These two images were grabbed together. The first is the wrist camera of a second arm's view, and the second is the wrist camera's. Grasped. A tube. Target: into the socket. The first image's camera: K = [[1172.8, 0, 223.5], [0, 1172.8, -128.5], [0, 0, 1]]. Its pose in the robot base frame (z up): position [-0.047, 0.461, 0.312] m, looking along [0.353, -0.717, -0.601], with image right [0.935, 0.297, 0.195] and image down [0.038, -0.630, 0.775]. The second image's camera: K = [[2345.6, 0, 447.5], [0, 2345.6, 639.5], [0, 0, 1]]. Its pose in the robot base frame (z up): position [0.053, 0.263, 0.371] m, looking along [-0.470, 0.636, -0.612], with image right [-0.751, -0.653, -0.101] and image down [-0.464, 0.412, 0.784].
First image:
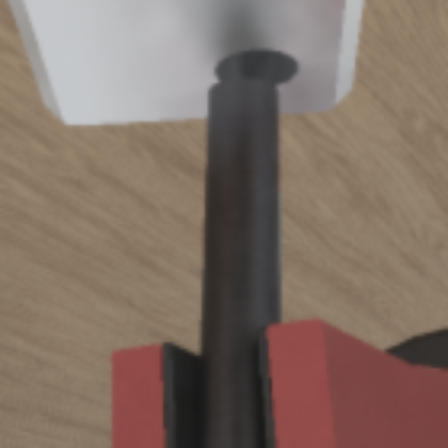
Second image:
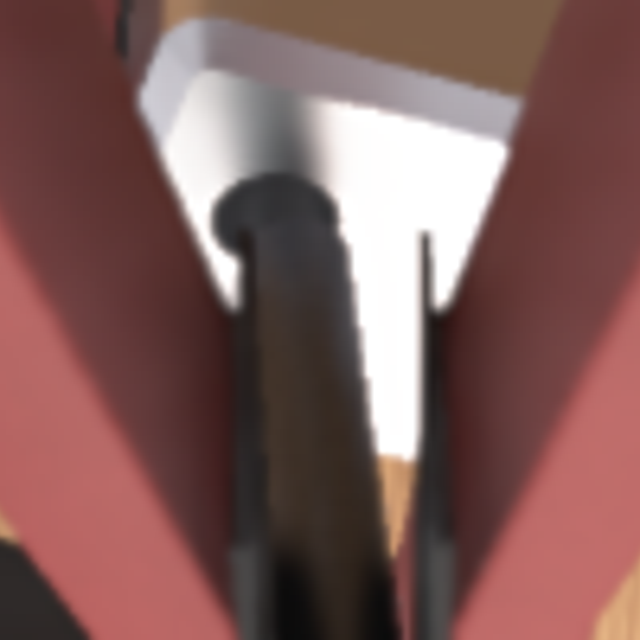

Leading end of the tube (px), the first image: (243,93)
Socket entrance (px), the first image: (256,69)
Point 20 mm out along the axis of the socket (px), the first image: (269,256)
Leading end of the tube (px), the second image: (297,260)
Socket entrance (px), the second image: (275,223)
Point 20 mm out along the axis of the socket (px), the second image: (276,452)
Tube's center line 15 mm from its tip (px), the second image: (315,431)
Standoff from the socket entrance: 2.7 mm
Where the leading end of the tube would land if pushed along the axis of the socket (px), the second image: (296,230)
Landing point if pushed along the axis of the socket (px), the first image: (242,69)

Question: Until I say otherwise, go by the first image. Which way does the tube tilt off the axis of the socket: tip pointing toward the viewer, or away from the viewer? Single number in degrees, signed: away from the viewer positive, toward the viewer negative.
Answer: -1

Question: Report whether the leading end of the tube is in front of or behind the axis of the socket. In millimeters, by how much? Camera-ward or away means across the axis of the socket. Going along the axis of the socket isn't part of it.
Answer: 0.2 mm in front

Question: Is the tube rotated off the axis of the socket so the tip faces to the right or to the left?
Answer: Right

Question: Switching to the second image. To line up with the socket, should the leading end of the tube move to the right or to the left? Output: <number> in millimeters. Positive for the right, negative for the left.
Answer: -1.4

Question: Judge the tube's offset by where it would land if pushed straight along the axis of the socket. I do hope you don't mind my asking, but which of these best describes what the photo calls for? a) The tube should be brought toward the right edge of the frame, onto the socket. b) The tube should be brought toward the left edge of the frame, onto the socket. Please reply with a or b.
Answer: b
